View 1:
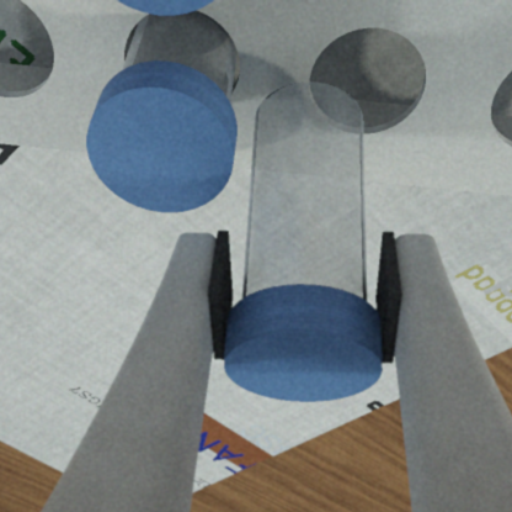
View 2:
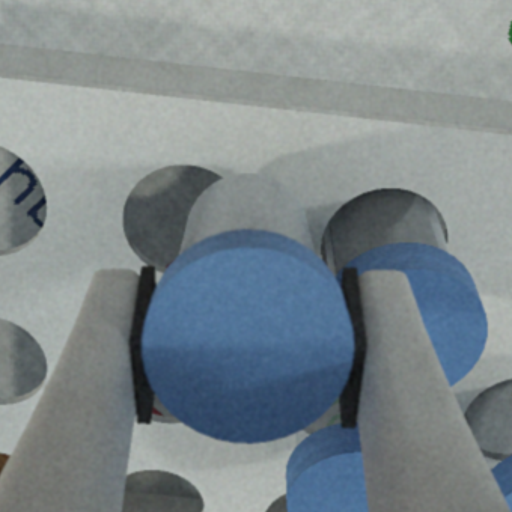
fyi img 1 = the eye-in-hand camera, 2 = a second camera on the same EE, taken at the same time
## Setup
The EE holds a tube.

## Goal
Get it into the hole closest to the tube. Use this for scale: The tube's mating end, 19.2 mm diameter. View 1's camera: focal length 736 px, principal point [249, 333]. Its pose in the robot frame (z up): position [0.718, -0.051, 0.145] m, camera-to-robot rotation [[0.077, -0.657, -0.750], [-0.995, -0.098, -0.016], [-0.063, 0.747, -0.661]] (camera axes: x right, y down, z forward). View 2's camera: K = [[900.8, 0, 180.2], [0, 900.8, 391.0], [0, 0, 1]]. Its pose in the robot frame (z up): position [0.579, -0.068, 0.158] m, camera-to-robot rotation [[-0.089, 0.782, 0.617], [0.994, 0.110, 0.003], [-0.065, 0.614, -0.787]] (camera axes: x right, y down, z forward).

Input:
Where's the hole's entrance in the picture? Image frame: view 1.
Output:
[367, 84]

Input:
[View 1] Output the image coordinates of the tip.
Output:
[308, 119]

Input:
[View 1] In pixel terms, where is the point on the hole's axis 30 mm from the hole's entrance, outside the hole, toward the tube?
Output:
[375, 186]

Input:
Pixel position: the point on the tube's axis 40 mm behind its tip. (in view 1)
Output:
[303, 315]

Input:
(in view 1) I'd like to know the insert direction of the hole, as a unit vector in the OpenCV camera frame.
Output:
[0.06, -0.75, 0.66]

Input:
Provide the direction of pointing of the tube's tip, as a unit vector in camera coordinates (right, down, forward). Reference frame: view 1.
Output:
[0.06, -0.88, 0.48]

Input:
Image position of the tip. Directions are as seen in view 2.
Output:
[246, 232]

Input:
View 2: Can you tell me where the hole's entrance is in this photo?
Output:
[184, 223]

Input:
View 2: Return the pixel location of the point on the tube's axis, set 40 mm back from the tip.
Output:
[246, 320]

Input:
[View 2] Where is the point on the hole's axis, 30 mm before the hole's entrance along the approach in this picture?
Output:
[171, 322]

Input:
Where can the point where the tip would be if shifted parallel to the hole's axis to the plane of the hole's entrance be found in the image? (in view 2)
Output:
[247, 210]

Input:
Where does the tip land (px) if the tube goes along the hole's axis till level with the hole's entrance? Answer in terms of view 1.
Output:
[309, 96]

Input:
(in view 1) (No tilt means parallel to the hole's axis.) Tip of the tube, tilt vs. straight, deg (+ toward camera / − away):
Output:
13°

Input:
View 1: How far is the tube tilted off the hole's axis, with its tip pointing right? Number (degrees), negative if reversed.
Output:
+1

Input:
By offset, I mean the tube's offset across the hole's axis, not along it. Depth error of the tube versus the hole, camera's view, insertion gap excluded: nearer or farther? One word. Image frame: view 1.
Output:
farther

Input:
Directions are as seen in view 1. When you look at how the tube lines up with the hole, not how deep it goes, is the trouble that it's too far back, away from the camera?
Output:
Yes
